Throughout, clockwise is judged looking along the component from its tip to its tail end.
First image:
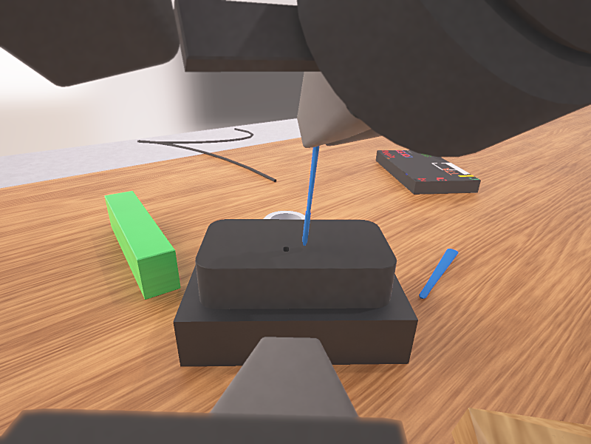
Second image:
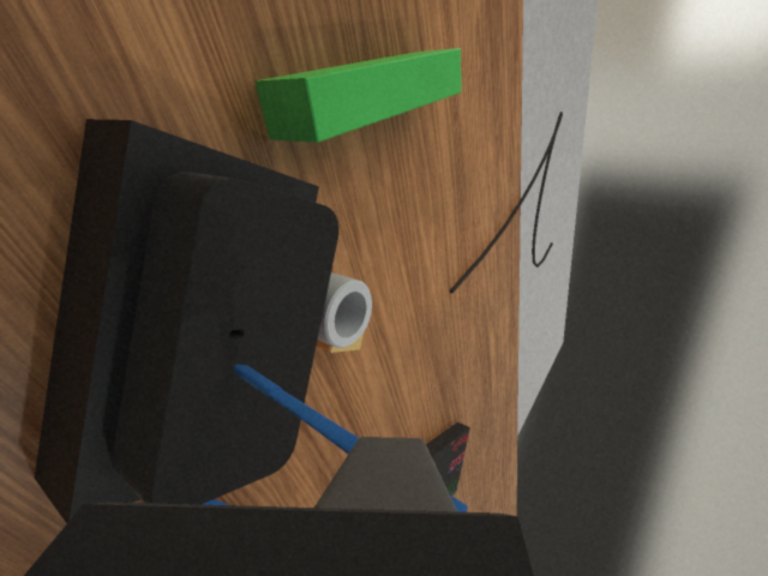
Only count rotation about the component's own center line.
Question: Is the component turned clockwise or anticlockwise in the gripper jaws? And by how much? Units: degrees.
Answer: anticlockwise, 23°

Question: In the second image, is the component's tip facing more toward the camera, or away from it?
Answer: away
